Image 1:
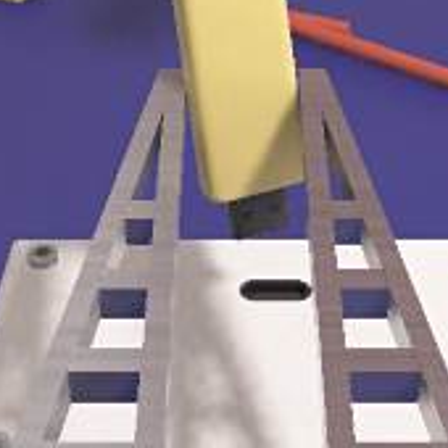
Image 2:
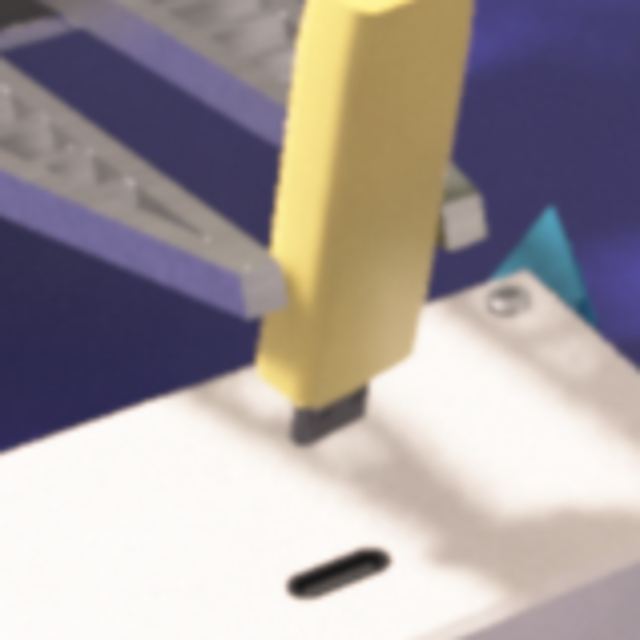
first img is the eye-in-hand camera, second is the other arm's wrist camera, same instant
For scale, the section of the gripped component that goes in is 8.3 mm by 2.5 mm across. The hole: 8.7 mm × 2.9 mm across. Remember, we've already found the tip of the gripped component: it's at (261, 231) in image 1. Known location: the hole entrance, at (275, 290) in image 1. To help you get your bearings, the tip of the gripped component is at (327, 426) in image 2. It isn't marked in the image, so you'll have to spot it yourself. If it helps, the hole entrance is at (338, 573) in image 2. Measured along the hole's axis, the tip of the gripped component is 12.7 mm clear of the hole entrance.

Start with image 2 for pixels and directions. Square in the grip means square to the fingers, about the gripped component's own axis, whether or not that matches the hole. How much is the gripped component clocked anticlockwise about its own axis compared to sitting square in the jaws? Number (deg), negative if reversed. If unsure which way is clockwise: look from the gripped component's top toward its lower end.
15.4
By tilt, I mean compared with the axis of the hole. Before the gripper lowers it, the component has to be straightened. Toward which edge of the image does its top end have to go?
Left
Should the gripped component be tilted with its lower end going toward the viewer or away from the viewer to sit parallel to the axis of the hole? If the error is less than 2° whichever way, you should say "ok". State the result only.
toward
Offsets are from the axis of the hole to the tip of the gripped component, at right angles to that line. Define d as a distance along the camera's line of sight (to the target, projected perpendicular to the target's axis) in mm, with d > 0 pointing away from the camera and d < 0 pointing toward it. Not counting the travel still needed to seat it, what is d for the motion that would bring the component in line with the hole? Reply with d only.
-4.6
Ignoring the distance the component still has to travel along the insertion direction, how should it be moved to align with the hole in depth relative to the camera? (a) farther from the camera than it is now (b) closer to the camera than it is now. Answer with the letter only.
b
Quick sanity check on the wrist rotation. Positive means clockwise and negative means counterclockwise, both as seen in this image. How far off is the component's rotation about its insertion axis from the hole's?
-16.0°
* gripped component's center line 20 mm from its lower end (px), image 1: (241, 89)
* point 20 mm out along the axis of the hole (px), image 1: (276, 165)
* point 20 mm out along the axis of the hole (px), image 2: (321, 390)
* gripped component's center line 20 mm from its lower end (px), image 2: (355, 242)
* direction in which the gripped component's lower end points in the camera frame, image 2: [-0.22, 0.76, 0.61]
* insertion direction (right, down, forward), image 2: [-0.03, 0.80, 0.60]
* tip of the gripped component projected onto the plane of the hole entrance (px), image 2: (338, 540)
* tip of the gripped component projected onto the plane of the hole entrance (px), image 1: (260, 311)
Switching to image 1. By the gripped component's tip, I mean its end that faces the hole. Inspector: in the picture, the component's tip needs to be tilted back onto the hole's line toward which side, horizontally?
Left
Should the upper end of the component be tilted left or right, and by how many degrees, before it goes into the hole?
Right, 8.0 degrees
